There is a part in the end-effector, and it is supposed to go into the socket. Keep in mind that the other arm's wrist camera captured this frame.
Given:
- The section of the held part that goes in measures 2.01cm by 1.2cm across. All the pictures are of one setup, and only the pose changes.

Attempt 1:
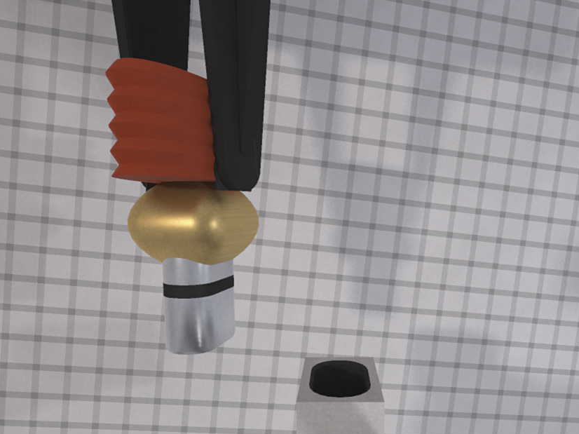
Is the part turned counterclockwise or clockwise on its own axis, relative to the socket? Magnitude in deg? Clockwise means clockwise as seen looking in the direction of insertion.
Clockwise, 12 deg

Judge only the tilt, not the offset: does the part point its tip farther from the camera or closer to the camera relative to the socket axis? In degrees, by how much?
0 deg

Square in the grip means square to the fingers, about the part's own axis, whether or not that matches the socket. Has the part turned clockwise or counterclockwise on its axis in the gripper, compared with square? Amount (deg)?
Counterclockwise, 16 deg

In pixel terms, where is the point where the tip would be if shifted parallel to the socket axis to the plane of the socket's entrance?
(204, 377)

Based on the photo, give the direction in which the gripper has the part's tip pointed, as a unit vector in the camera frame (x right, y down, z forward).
[0.00, 0.99, 0.11]

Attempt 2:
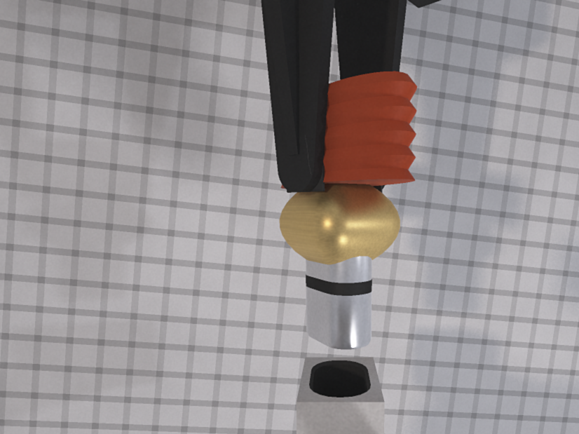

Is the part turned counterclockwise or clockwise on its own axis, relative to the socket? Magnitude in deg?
Counterclockwise, 33 deg

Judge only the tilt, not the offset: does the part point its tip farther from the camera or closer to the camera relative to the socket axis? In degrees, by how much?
0 deg

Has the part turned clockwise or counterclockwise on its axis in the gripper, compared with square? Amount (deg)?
Clockwise, 17 deg

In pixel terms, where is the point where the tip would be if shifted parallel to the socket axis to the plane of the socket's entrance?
(337, 371)

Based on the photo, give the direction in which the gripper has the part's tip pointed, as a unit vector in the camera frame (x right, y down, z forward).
[0.00, 0.99, 0.11]

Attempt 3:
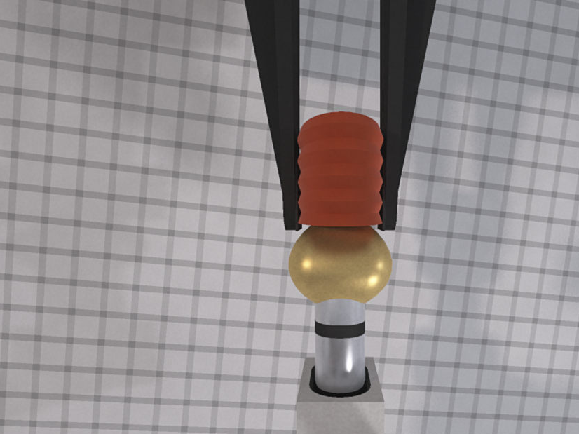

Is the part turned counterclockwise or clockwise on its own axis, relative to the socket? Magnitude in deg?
0 deg

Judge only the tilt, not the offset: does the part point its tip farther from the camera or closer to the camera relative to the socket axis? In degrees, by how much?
0 deg

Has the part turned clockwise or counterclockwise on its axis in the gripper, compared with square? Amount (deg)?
0 deg

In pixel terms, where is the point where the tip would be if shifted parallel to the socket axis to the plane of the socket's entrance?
(339, 376)

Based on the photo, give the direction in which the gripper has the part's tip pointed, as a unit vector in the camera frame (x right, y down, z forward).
[0.00, 0.99, 0.11]

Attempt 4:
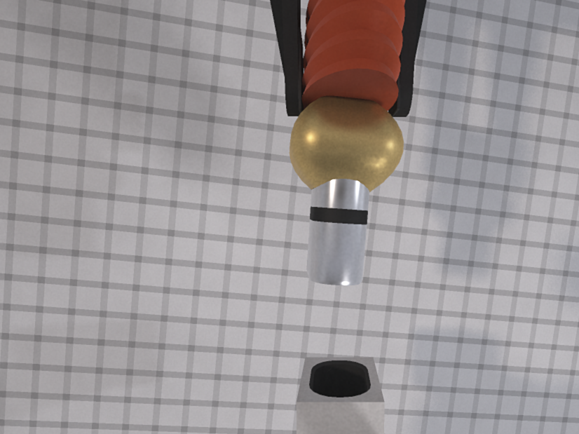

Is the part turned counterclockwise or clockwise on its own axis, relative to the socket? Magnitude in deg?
Counterclockwise, 7 deg

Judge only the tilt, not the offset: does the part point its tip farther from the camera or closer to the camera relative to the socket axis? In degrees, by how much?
0 deg

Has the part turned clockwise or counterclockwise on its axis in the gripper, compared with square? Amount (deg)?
Counterclockwise, 5 deg

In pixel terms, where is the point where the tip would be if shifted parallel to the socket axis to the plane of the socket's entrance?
(333, 385)

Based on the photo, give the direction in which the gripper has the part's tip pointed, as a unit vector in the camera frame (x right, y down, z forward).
[-0.07, 0.99, 0.10]

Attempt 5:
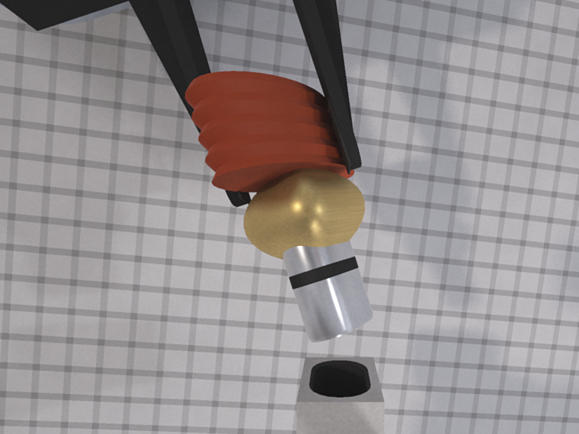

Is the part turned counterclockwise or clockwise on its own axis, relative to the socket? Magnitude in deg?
Clockwise, 32 deg

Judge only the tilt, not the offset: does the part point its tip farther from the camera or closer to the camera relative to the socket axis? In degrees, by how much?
Closer, 8 deg

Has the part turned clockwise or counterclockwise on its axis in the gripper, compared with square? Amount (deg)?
Clockwise, 32 deg

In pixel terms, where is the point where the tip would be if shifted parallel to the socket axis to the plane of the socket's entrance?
(343, 380)

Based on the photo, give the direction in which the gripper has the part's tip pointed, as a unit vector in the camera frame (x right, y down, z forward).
[0.31, 0.95, -0.03]

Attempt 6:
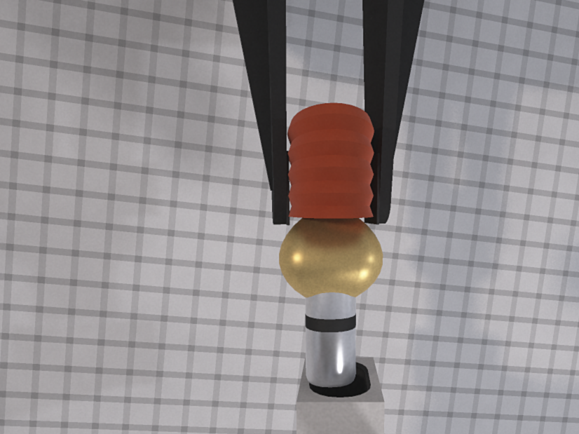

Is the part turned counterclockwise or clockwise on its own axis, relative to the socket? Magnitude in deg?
Counterclockwise, 3 deg

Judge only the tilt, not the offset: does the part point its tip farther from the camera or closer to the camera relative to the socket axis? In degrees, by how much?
0 deg

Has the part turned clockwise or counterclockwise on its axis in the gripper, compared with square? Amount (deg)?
Clockwise, 8 deg

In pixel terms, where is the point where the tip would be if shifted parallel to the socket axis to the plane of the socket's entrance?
(330, 377)

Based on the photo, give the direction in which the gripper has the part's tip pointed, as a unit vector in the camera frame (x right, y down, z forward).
[0.00, 0.99, 0.11]

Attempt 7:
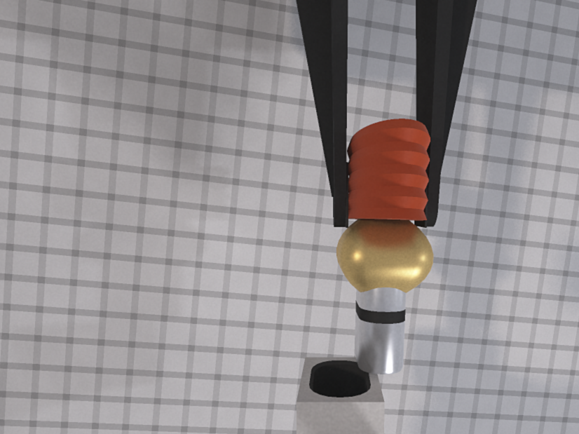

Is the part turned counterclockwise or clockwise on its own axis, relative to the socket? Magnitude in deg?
Counterclockwise, 3 deg

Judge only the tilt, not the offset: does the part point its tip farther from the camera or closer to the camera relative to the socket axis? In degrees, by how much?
Closer, 2 deg

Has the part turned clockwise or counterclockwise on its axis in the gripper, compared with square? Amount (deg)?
0 deg

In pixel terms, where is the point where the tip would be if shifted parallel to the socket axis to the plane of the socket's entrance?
(377, 363)

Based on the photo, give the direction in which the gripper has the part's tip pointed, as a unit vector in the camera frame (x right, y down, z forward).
[-0.03, 1.00, 0.07]
